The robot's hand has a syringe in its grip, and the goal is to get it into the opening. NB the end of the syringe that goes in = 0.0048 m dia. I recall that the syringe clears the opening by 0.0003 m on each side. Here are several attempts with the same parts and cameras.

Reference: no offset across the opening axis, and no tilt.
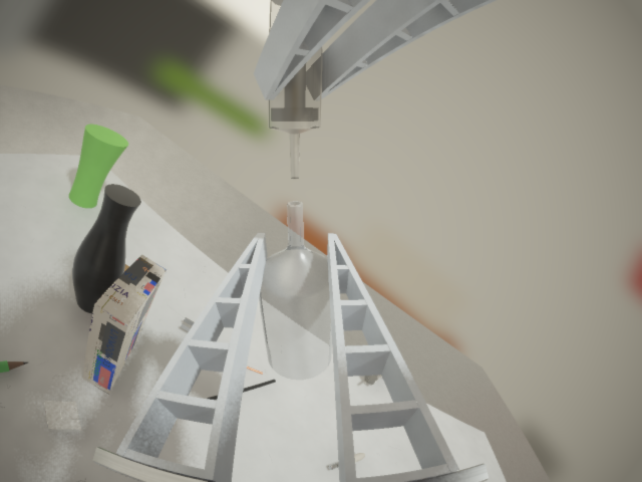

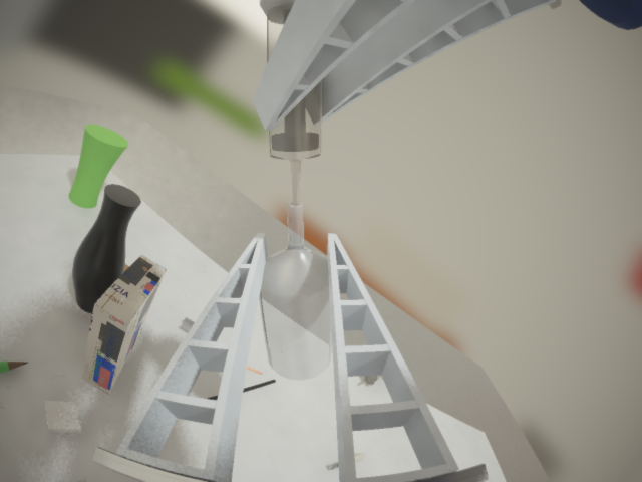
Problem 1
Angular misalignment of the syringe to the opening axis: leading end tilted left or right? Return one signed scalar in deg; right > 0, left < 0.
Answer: +1
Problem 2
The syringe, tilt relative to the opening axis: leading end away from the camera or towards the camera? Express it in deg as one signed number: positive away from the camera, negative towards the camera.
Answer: +2
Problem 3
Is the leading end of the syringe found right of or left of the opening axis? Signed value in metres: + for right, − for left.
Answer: +0.0008
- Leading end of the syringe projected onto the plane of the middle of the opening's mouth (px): [296, 204]

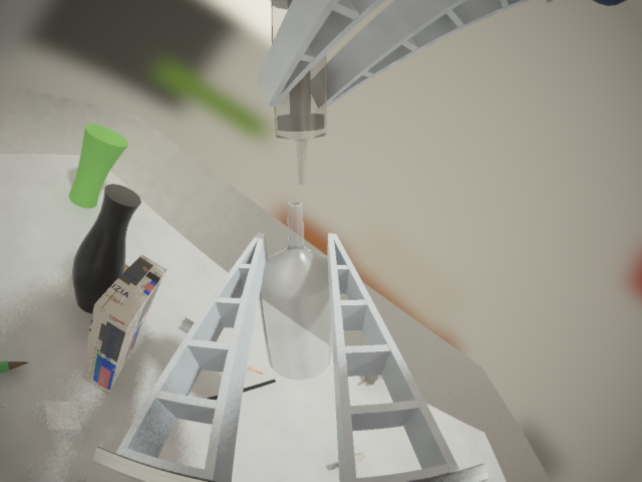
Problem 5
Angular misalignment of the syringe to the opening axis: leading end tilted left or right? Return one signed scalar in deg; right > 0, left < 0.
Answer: +2
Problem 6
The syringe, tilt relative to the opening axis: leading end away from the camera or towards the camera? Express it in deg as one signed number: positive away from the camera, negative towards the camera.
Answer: +4
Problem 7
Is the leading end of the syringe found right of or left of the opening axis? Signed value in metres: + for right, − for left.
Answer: +0.0038
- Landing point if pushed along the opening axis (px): [302, 201]
